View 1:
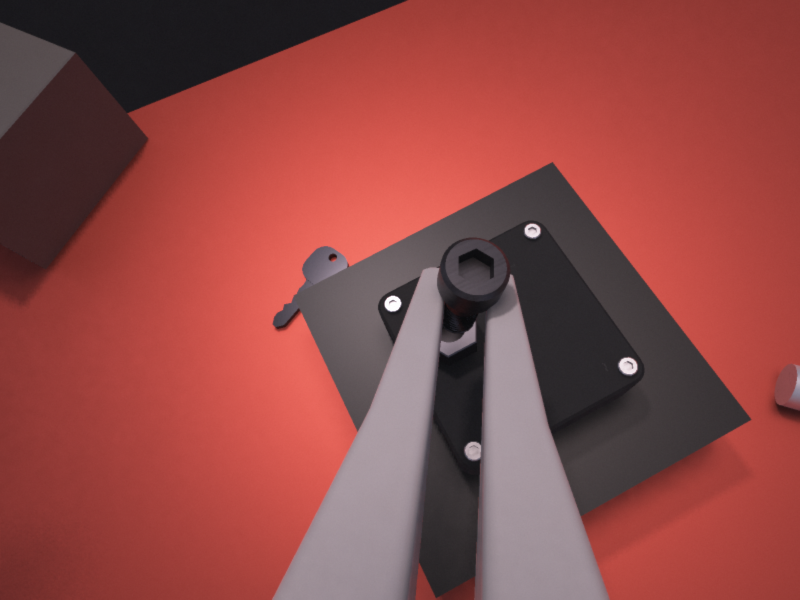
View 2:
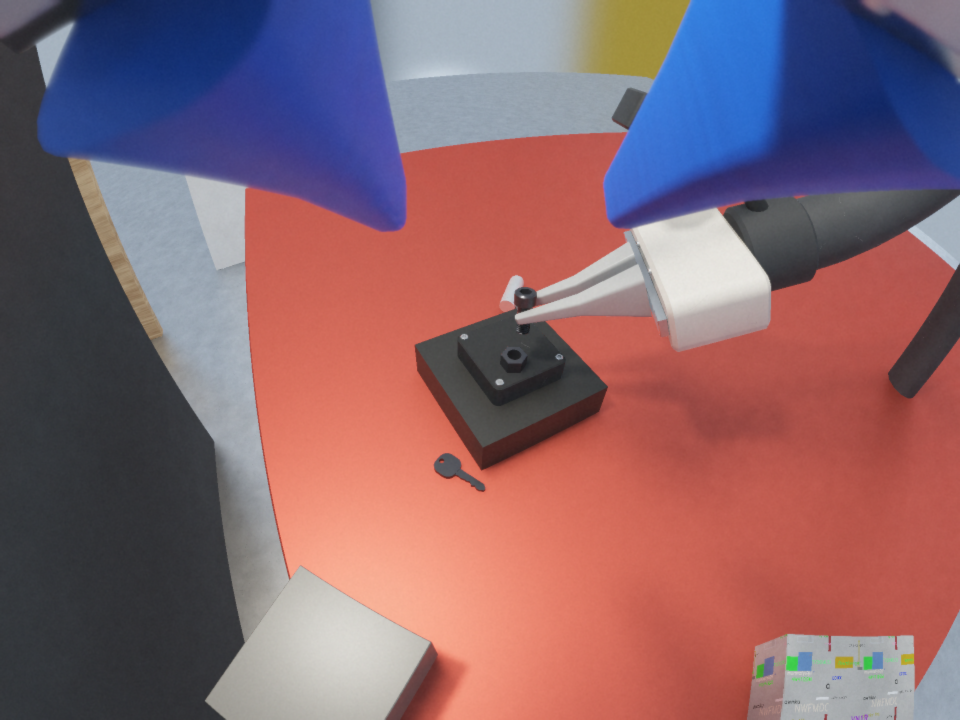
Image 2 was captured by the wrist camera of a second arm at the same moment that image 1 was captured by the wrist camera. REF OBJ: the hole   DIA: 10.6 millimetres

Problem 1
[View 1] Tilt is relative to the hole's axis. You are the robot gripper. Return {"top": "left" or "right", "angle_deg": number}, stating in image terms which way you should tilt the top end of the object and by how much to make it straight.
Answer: {"top": "left", "angle_deg": 9}
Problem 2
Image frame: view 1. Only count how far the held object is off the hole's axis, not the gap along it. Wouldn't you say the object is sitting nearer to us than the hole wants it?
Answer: Yes
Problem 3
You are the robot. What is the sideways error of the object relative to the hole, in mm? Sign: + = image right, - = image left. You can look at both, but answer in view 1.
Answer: +3 mm
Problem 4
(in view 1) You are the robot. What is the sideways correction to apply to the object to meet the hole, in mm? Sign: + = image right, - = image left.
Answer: -3 mm
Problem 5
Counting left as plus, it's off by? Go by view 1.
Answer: -3 mm
